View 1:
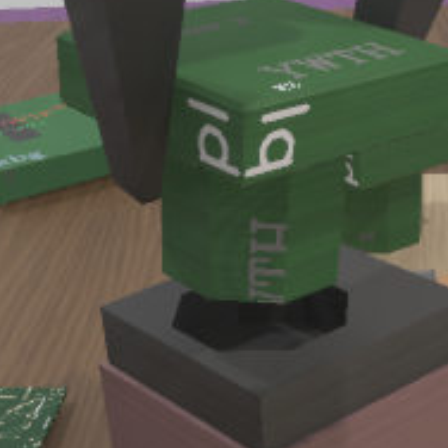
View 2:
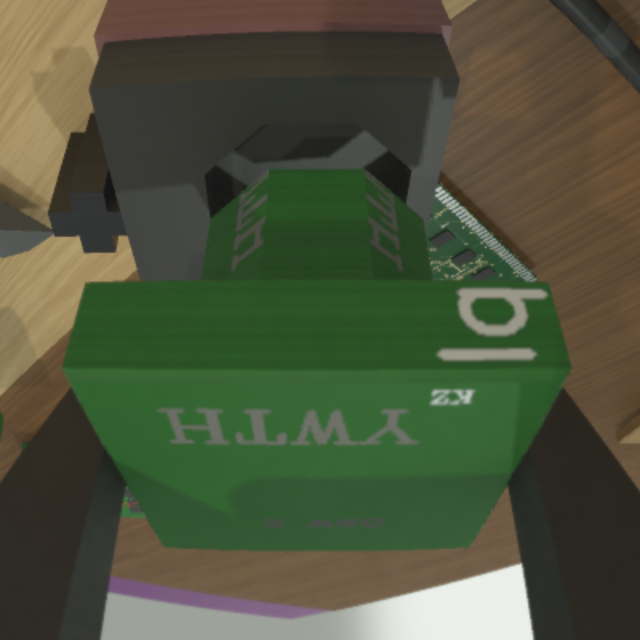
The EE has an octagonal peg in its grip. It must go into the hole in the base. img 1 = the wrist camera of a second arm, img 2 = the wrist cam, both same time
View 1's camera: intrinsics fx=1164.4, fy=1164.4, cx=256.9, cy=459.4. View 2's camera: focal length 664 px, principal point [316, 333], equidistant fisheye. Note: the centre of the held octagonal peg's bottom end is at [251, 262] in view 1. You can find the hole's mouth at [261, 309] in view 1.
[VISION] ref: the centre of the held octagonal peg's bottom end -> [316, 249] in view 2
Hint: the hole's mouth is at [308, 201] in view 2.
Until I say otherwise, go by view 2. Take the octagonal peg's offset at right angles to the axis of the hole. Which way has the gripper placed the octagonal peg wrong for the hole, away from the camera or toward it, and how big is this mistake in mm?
Away from the camera, 1 mm.

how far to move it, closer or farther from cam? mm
closer, 1 mm

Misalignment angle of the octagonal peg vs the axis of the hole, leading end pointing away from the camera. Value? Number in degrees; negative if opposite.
4

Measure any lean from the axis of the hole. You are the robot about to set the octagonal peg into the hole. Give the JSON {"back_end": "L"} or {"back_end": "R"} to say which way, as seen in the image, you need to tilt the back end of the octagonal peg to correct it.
{"back_end": "R"}

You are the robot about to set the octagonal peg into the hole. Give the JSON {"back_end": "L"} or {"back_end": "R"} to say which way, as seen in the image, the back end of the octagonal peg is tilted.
{"back_end": "L"}

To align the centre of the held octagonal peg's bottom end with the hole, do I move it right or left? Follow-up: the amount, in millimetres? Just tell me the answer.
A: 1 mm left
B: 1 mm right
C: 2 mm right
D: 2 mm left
A

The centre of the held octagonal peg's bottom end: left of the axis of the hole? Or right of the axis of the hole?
Right
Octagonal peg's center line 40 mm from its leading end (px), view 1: [258, 69]
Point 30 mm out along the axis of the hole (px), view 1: [252, 174]
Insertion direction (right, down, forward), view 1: [0.06, 0.83, 0.56]
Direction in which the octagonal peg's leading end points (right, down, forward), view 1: [-0.03, 0.82, 0.57]
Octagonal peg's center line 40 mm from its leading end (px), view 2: [316, 455]
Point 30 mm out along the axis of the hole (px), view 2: [318, 337]
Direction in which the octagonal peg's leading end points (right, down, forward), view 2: [0.00, -0.79, 0.61]
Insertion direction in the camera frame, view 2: [-0.06, -0.83, 0.55]
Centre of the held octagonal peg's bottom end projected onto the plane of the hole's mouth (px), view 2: [313, 204]
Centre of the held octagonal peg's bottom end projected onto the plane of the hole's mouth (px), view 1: [255, 309]
